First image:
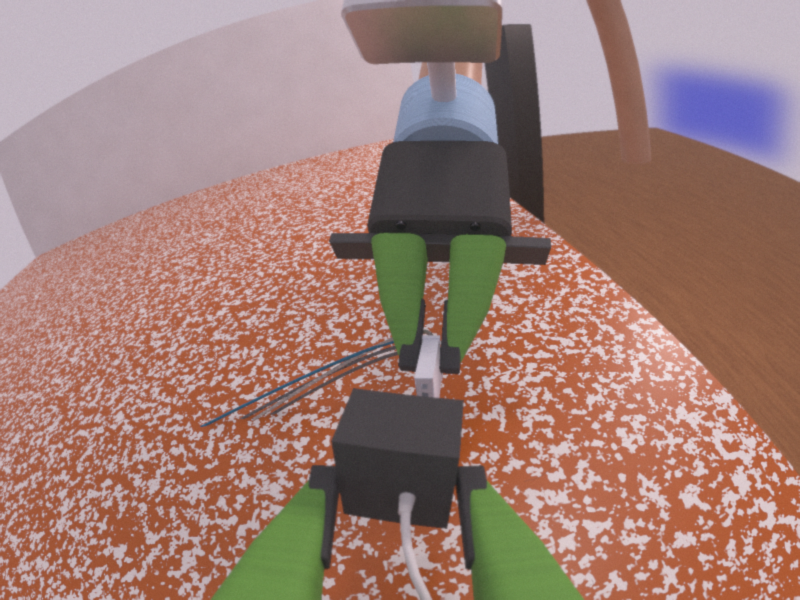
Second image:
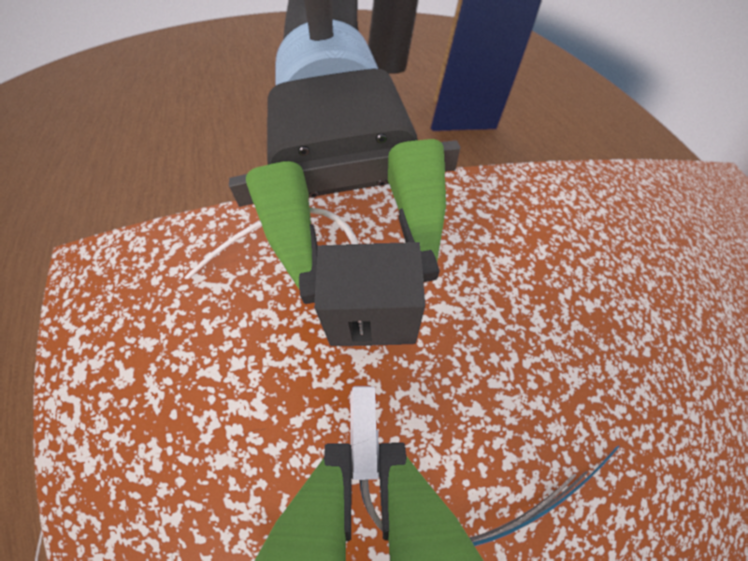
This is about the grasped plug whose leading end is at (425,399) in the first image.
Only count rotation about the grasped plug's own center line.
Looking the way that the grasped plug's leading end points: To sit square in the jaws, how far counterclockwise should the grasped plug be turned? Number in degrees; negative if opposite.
4.5
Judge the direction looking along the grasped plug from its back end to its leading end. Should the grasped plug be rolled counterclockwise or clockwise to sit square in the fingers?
counterclockwise
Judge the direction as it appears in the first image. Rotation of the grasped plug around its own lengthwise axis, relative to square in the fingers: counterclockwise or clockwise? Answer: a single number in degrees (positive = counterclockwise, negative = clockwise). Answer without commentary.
4.5
